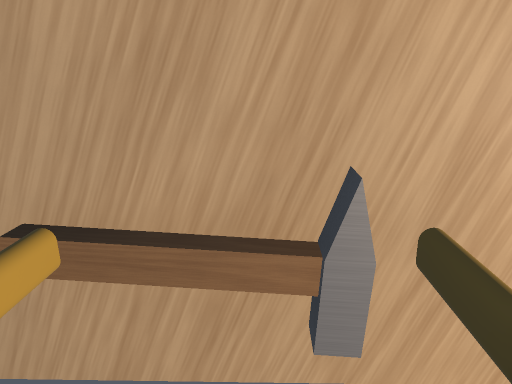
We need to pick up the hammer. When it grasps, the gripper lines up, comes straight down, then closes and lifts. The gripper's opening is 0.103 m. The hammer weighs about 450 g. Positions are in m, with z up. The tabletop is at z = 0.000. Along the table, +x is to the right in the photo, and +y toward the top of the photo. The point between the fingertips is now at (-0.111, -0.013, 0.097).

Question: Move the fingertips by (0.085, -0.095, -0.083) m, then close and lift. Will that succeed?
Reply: No.

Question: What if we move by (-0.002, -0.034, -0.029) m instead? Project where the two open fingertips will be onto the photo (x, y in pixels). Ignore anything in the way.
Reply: (106, 295) and (370, 297)

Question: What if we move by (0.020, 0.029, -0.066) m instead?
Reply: (175, 125) and (412, 122)
